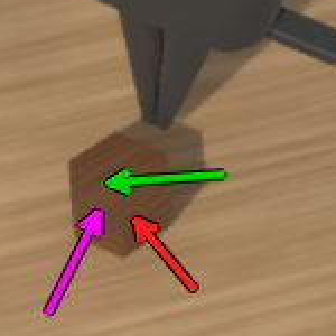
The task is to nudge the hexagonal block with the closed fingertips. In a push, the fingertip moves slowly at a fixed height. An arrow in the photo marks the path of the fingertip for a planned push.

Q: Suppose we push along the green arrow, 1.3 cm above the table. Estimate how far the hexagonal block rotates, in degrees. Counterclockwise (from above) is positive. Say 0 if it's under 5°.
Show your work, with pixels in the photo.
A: The push goes from (222, 174) to (109, 182).
In the photo, it goes mostly left.
The center of mass is at (119, 196).
The push's line passes above the center of mass.
Pushing left, above the center of mass, turns it counterclockwise.
Answer: 35
